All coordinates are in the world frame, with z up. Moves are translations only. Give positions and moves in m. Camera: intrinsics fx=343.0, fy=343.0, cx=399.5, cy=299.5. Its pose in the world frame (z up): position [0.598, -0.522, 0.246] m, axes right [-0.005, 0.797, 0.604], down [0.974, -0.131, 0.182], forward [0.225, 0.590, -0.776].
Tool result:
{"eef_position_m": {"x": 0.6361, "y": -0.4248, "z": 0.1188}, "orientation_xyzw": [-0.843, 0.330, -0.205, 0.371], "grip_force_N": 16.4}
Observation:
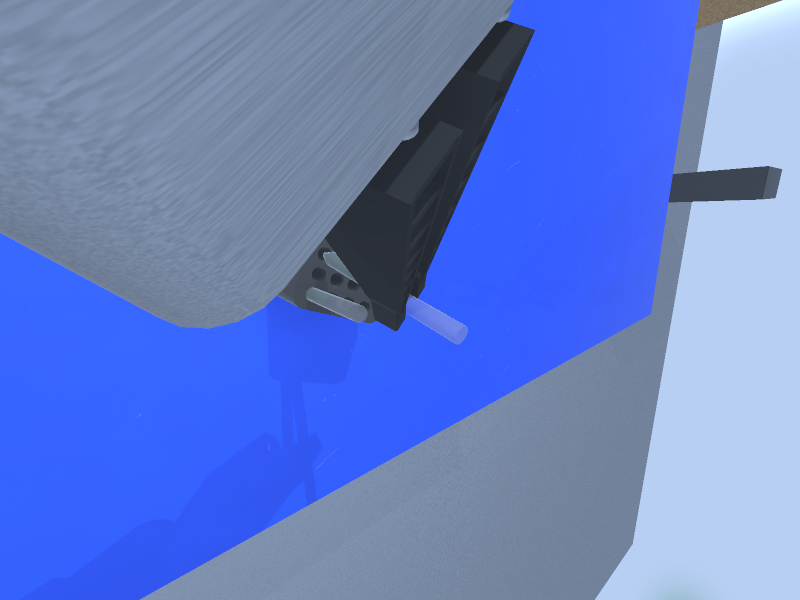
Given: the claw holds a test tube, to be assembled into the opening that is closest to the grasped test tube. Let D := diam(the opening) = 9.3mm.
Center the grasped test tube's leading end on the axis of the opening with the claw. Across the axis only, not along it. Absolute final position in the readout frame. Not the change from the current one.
{"x": 0.6368, "y": -0.4210, "z": 0.1188}
